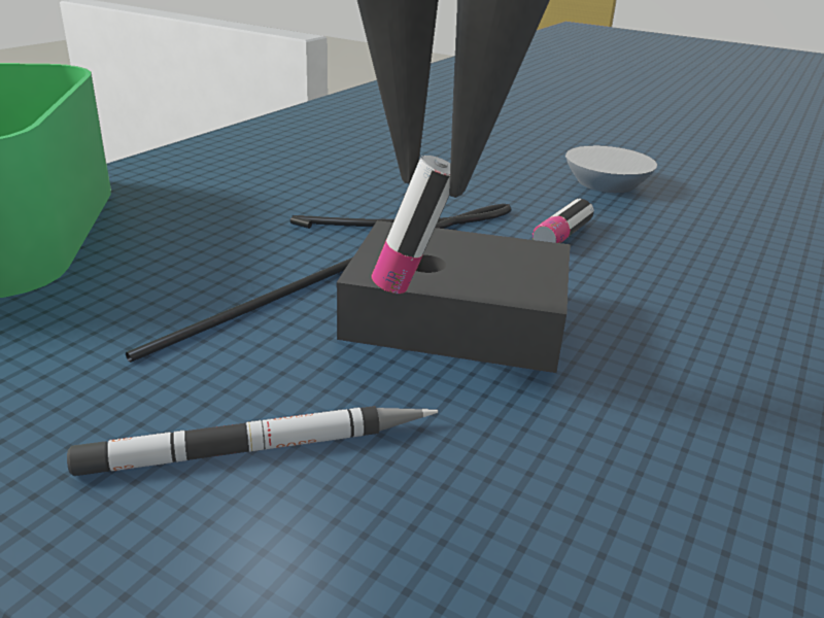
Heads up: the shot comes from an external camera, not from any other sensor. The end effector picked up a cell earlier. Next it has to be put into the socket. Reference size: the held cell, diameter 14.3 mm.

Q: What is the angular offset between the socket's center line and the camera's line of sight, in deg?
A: 64°
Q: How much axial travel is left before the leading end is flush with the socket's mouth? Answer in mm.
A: 6.4 mm
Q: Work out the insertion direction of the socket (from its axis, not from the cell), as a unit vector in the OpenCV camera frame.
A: [-0.04, 0.87, 0.49]
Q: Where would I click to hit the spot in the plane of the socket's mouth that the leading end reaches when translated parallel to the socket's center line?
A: (388, 297)
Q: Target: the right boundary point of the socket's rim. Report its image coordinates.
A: (446, 264)
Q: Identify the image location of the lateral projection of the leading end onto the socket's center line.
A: (426, 249)
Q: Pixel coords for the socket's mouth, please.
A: (426, 263)
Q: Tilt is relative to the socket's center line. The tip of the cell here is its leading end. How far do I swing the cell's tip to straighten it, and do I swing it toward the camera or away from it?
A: 2°, toward the camera
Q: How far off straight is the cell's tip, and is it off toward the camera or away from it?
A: 2°, away from the camera
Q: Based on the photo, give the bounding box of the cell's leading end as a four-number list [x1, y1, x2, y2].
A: [371, 271, 407, 294]
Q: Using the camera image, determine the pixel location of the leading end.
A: (389, 282)
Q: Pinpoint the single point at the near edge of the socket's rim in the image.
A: (426, 272)
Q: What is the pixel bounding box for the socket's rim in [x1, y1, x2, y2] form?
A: [405, 254, 446, 272]
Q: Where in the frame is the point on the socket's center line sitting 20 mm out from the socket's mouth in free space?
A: (428, 219)
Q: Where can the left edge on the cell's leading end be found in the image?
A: (371, 276)
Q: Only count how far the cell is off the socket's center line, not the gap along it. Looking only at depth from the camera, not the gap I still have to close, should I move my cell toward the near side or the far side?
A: Toward the far side.
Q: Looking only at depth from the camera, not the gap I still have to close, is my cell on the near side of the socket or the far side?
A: It's on the near side.
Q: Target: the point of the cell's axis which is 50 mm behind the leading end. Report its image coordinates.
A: (440, 164)
